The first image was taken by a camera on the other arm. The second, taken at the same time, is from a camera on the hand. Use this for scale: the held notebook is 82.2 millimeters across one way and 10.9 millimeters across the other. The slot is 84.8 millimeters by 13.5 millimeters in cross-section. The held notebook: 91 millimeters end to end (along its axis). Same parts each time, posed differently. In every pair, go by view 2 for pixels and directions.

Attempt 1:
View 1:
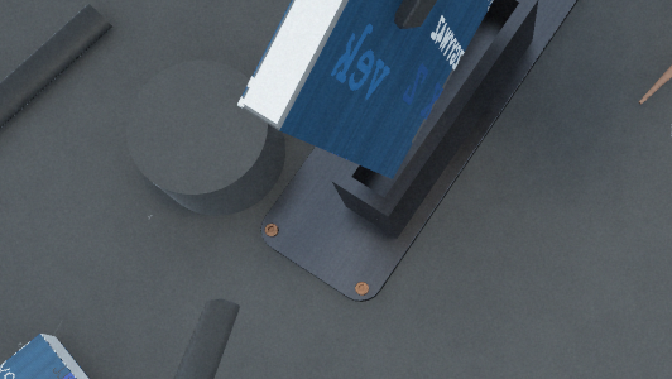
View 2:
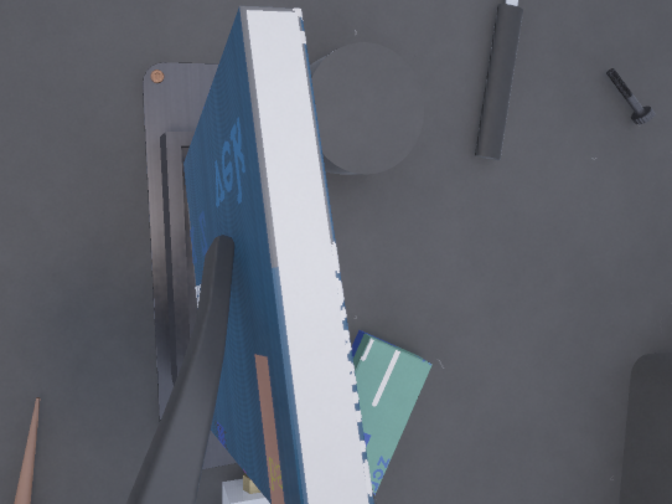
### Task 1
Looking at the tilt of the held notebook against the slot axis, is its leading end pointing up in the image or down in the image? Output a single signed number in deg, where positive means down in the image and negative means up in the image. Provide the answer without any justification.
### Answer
16.0
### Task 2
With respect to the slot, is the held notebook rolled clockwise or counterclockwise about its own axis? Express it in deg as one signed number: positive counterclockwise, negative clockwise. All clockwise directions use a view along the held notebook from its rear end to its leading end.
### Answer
0.8
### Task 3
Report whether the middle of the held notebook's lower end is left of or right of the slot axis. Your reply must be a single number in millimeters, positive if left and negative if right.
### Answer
0
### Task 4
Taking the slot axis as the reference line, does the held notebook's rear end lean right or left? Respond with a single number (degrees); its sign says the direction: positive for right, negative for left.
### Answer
-0.2
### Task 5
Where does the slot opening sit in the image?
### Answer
[206, 269]
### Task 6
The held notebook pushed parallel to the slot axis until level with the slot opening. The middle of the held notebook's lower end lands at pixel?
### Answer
[205, 278]

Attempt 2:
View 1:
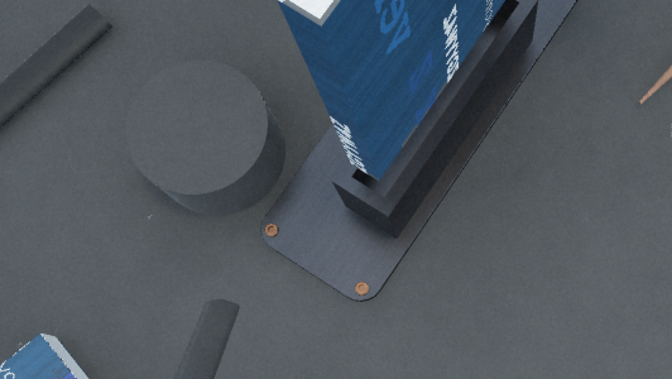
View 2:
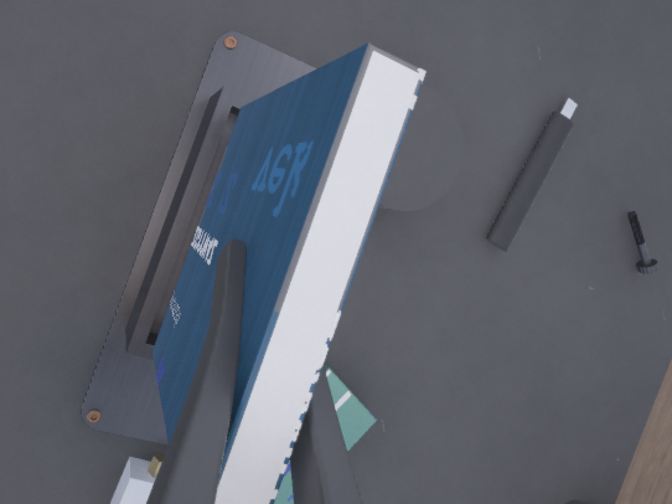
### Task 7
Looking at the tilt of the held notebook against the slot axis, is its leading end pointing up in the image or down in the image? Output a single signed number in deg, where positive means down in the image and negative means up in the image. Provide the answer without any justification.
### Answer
0.0
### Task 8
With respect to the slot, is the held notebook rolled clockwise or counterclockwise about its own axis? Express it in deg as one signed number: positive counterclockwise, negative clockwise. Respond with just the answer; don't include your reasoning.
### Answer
0.0
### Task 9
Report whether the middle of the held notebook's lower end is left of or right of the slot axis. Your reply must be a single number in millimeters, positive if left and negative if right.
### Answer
0
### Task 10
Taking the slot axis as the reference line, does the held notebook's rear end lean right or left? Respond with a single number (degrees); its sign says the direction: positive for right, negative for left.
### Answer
0.0
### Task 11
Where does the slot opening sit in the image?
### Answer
[207, 229]
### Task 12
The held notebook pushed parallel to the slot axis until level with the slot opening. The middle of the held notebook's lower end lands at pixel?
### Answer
[207, 229]
